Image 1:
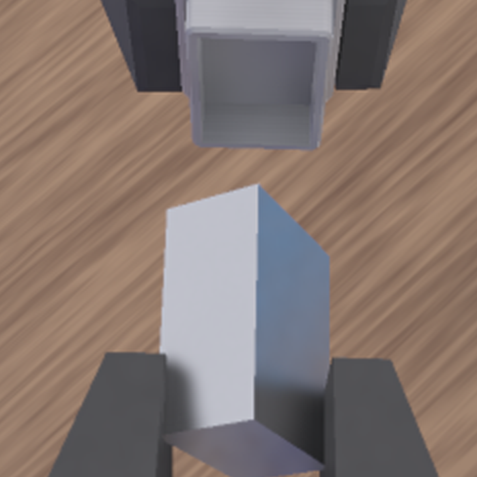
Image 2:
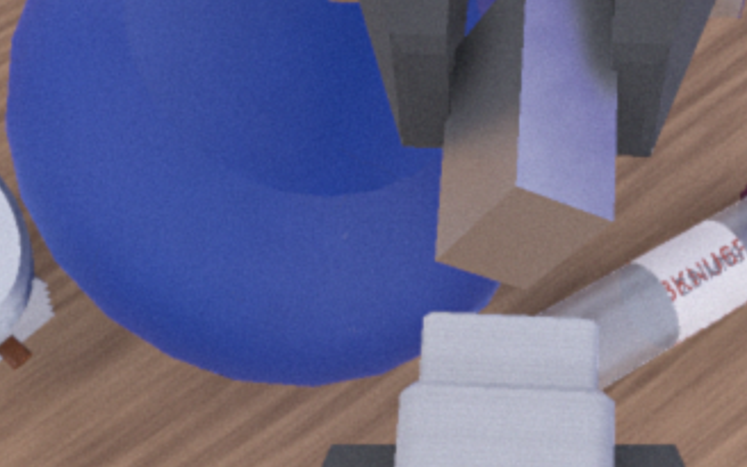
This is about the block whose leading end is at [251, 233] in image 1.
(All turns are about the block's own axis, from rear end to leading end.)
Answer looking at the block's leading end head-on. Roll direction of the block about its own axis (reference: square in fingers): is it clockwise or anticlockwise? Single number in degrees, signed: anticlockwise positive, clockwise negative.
-30
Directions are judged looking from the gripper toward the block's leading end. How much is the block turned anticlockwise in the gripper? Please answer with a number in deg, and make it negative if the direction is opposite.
30
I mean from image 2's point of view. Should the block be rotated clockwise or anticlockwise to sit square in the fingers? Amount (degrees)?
Anticlockwise, 30°
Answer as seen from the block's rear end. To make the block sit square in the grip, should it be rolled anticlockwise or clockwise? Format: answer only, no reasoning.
Clockwise
